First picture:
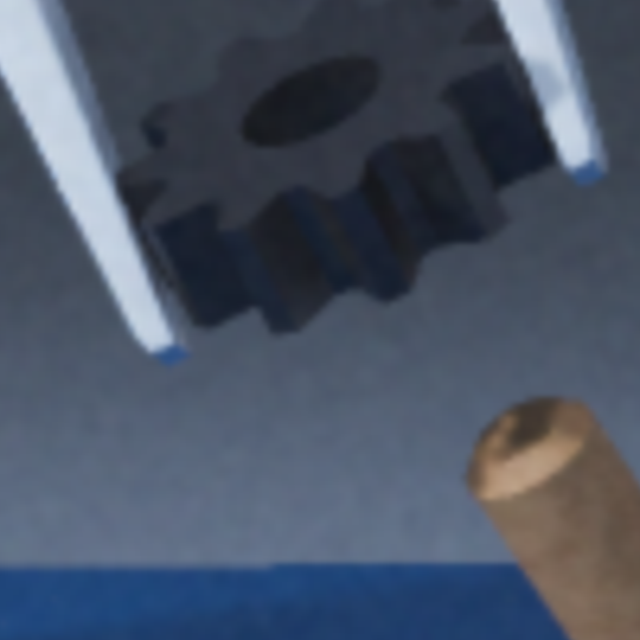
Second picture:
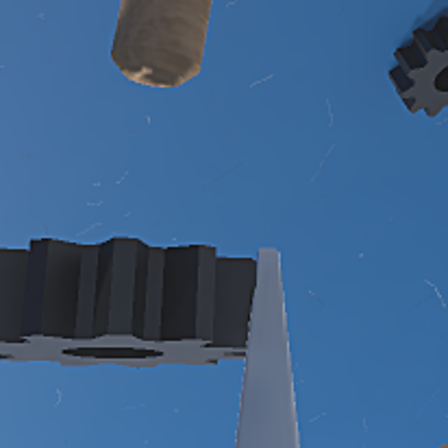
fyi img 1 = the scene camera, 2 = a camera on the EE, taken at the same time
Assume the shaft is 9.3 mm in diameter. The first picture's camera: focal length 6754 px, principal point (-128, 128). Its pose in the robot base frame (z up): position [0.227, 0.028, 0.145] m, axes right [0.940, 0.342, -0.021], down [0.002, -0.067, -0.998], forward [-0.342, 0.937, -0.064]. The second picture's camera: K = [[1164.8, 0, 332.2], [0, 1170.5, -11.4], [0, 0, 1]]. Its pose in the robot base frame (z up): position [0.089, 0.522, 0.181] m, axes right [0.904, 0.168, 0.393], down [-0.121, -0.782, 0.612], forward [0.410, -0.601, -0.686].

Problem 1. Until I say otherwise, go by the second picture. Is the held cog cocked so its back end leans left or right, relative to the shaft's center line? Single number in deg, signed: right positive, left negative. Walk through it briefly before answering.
Leading end at (119, 265)
10 mm back along its center line: (111, 375)
If it were straight, that would be at (99, 375)
The difference has a component of 11.8 px right
At about 10.97 px/mm, that's 11.8 / 10.97 = 1.1 mm
Its back end leans asin(1.1 / 10) = 6° that way, so its leading end points left
Answer: 6
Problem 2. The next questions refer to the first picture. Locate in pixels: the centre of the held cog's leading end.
(364, 204)
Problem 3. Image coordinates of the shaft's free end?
(517, 430)
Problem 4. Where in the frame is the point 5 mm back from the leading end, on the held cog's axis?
(331, 140)
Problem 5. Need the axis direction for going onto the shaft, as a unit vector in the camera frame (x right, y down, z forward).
[0.53, 0.75, 0.38]
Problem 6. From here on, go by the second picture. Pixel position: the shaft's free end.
(153, 76)
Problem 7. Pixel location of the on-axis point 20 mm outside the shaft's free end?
(117, 275)
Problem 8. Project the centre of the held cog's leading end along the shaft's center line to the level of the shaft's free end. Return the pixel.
(153, 76)
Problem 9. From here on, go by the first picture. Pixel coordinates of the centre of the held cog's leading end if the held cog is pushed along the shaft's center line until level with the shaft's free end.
(517, 430)
